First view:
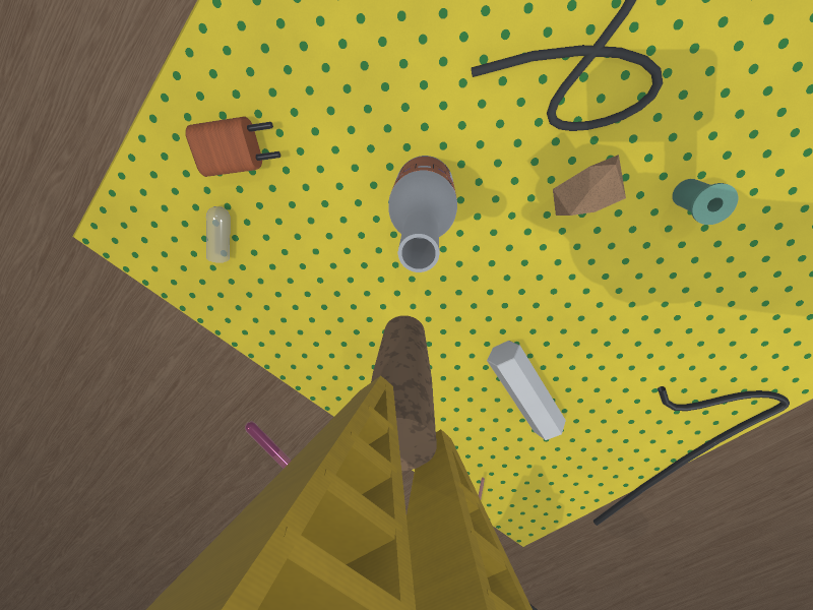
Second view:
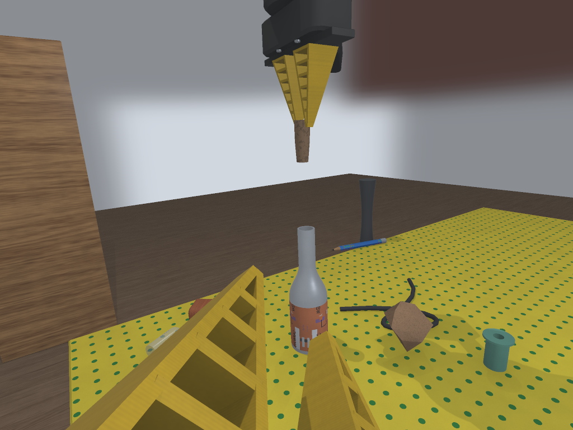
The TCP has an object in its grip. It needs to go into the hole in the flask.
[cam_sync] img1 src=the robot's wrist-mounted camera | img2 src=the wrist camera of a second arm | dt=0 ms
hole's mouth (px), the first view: (418, 253)
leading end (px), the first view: (404, 332)
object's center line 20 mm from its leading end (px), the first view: (401, 379)
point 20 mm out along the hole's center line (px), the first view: (417, 272)
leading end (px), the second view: (302, 161)
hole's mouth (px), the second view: (306, 228)
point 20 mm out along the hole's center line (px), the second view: (305, 209)
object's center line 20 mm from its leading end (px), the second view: (302, 141)
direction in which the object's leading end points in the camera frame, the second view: [0.02, 0.96, 0.29]
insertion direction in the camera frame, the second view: [0.05, 0.97, 0.25]
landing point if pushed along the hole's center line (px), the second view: (304, 227)
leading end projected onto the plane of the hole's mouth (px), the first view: (414, 247)
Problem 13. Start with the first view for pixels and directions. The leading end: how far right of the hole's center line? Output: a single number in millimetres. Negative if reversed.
-2
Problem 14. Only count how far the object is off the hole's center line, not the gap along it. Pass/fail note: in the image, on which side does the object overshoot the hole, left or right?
Left
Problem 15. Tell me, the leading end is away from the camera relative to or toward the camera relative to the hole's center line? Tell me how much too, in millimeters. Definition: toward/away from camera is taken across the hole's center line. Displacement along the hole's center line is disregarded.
toward, 2 mm
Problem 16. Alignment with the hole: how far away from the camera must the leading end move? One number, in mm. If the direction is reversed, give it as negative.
2
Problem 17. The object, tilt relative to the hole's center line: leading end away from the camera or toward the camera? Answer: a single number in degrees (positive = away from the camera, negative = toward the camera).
-2
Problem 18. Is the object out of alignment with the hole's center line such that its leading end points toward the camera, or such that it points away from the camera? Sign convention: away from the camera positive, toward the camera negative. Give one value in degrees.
-2
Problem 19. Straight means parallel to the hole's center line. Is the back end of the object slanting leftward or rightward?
It slants rightward.
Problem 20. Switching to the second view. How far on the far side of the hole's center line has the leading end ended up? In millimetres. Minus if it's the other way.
3
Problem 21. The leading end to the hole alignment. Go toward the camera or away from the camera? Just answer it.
toward
